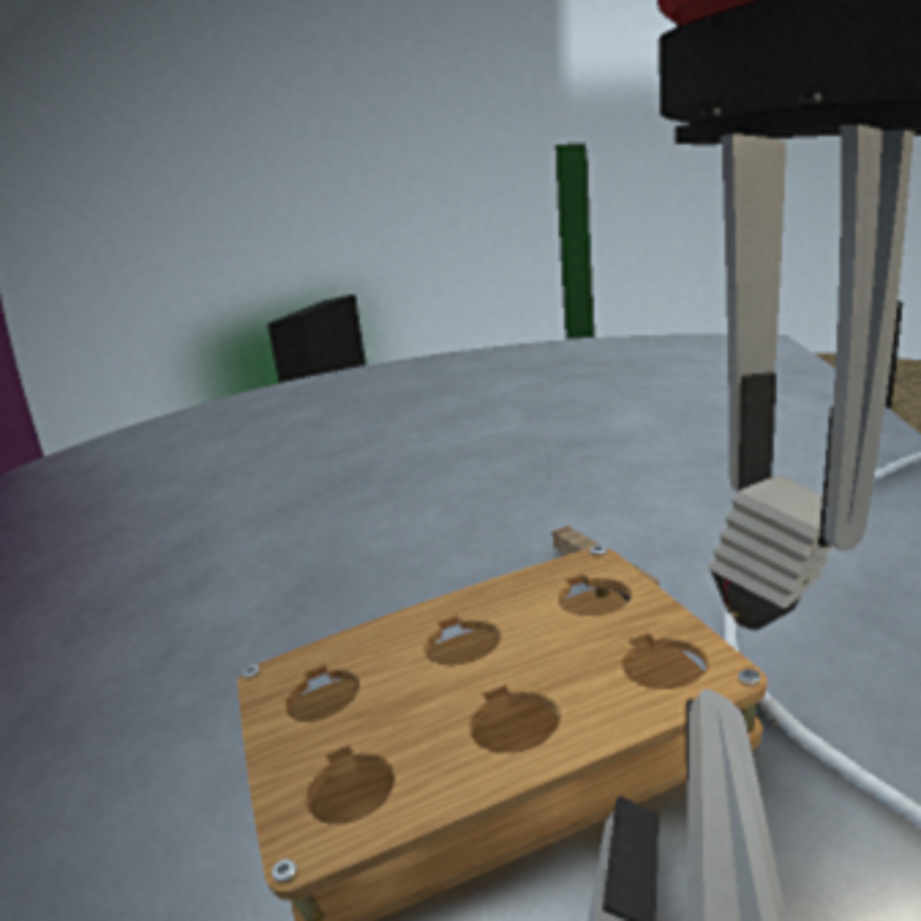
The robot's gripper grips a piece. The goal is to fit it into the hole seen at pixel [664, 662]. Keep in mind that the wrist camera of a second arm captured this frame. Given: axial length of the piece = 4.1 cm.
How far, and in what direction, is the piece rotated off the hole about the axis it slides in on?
29 degrees counterclockwise
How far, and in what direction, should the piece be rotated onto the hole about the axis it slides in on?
29 degrees clockwise
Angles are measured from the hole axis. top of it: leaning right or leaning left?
right
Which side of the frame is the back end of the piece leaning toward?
Right
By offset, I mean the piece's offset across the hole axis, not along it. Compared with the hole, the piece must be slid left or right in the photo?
Left
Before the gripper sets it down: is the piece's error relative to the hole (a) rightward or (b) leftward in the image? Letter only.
a
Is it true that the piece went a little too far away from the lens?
Yes
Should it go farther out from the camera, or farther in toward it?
Farther in toward the camera, 18 mm.
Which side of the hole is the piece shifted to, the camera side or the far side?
The far side, 18 mm.
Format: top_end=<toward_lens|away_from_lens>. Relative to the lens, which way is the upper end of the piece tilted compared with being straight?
top_end=away_from_lens
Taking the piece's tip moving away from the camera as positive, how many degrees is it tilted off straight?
-4°
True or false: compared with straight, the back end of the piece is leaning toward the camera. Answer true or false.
false
